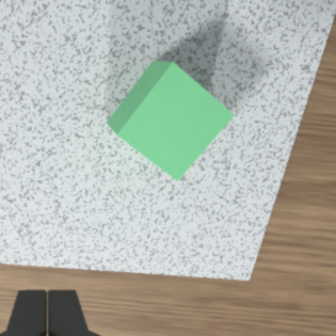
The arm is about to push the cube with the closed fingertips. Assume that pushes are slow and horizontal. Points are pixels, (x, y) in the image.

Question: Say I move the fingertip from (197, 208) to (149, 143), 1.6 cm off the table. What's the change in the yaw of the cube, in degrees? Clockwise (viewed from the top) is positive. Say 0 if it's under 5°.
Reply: 35
